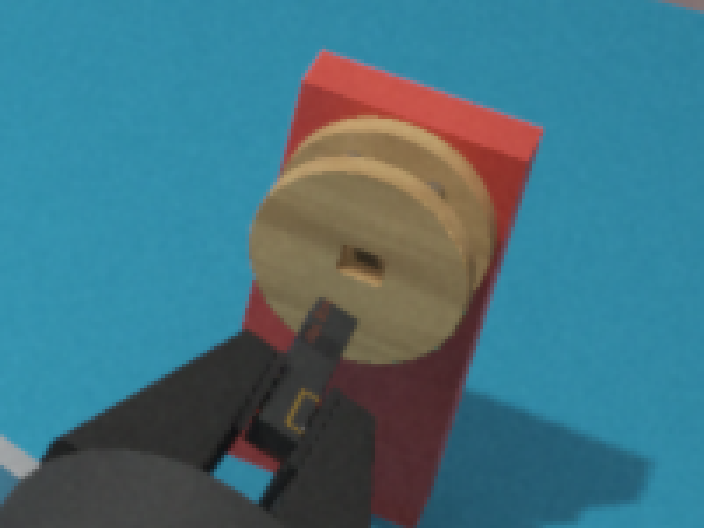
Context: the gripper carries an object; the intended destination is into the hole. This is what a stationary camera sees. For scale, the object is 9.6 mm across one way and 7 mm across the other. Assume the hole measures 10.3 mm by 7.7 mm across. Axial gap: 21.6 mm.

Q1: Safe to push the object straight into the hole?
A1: Not yet. Twist the object 16° anticlockwise, as seen from its tail end. Then push it straight in.

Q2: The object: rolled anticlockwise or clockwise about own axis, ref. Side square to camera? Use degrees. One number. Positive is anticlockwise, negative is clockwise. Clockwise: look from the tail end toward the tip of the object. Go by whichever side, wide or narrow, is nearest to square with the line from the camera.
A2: -7

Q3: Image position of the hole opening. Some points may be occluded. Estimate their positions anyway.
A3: [361, 265]

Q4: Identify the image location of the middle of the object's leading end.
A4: [332, 318]

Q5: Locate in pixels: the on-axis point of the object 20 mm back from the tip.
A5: [305, 371]

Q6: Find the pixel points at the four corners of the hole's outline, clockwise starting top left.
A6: [342, 242], [387, 259], [380, 287], [335, 270]

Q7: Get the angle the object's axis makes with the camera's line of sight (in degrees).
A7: 37

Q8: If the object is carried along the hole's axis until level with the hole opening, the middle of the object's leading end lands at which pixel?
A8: [362, 265]
